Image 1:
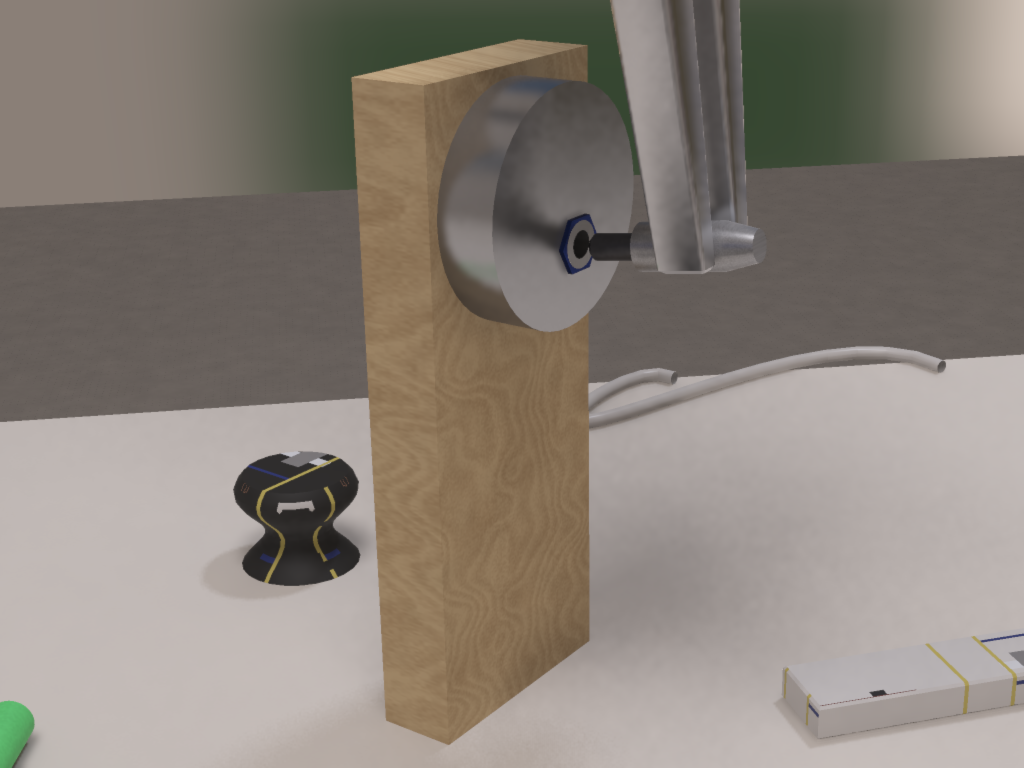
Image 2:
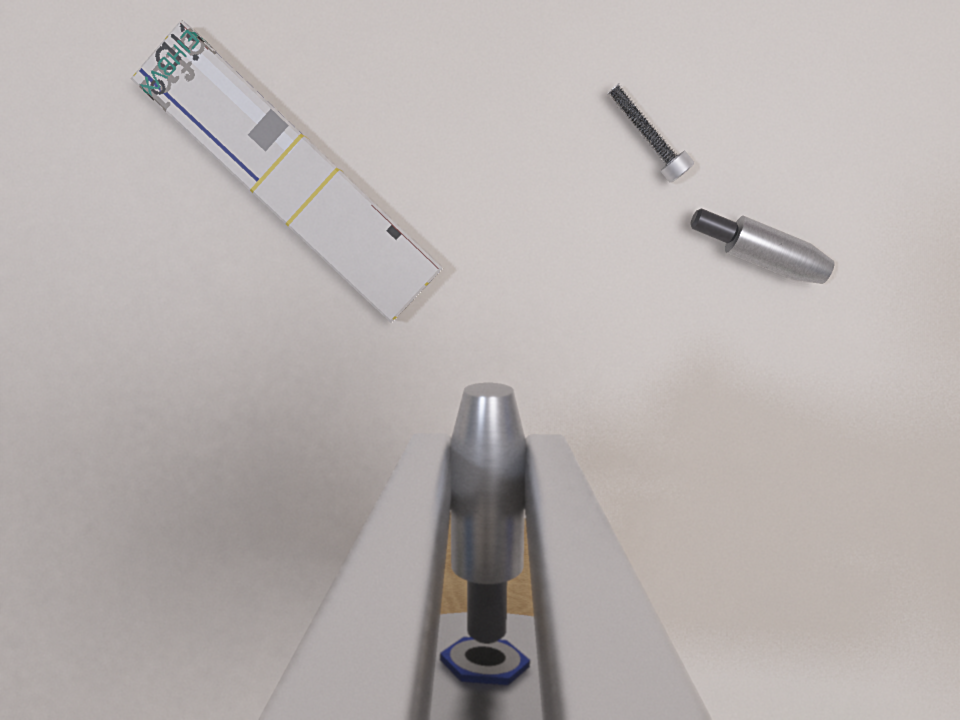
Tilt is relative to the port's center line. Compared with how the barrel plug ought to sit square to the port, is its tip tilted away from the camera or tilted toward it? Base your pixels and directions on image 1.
Toward it
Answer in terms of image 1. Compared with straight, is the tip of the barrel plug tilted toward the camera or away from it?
The tip is tilted 2° toward the camera.
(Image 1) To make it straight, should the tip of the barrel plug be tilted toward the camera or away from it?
The tip should be tilted 2° away from the camera.
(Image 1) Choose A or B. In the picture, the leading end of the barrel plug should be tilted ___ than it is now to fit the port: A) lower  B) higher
B
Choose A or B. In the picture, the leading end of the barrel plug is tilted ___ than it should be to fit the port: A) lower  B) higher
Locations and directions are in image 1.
A
